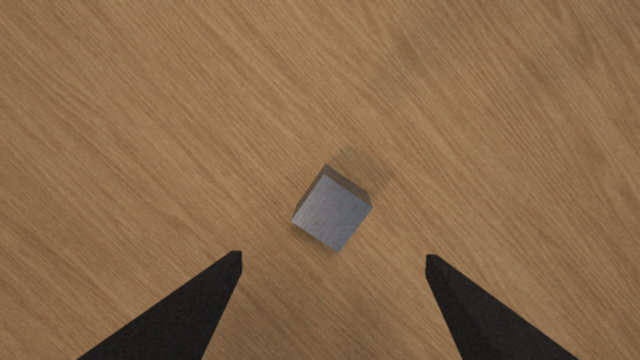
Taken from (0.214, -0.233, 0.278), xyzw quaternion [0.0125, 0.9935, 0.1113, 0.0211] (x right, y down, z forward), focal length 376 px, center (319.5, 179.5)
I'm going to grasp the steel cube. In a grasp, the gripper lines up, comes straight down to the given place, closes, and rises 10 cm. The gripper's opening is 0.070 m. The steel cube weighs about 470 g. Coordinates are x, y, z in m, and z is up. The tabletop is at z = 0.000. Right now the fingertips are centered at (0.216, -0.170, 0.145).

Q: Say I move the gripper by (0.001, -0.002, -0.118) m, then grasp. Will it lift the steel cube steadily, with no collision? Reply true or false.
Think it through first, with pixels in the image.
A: Open fingertips: (282, 183) and (384, 185)
Their height above the table: 0.027 m
Way in: clear.
The fingers overlap it by 0.012 m from their tips.
They meet a corner or a slope.
That's too steep for friction to hold.
Answer: false

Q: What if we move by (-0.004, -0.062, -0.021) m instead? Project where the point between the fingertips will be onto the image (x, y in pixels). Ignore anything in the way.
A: (341, 96)

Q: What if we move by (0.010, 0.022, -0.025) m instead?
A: (311, 282)

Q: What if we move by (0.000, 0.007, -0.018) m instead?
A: (333, 258)

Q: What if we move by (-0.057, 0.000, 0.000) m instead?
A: (485, 261)

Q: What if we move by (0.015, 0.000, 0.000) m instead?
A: (293, 263)

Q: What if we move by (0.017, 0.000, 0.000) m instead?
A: (288, 263)

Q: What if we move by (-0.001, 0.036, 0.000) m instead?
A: (337, 344)
